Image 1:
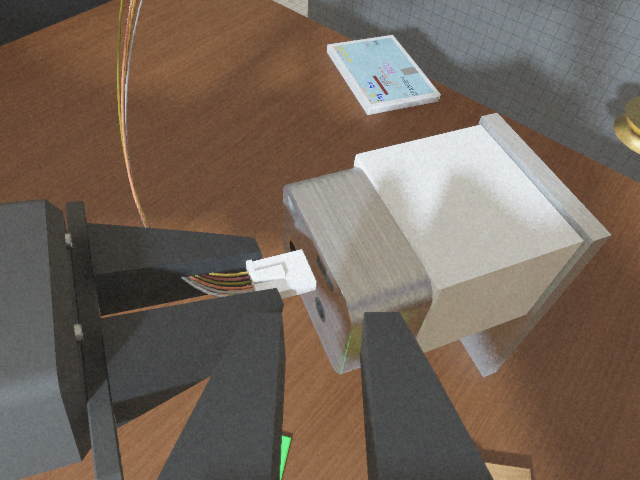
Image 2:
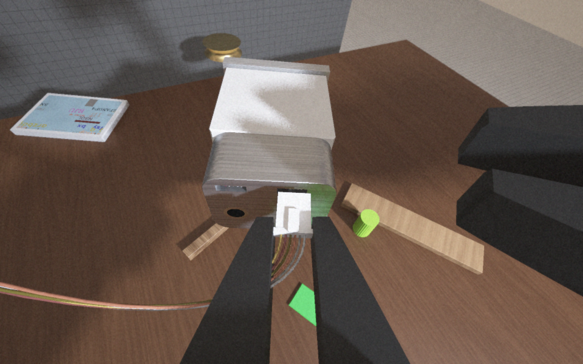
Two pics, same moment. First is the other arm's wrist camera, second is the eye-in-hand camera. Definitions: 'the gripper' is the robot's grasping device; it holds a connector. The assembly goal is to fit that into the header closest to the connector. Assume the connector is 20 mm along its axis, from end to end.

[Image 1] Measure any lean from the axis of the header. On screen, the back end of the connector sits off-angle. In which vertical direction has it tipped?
Up
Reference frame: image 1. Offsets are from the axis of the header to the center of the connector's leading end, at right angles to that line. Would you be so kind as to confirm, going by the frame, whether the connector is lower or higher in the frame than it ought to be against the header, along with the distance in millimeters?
Higher, 3.4 mm
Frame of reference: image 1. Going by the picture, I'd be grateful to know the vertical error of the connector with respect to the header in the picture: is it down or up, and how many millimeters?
Up, 3.4 mm
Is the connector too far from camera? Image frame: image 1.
No
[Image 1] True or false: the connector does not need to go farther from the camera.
False
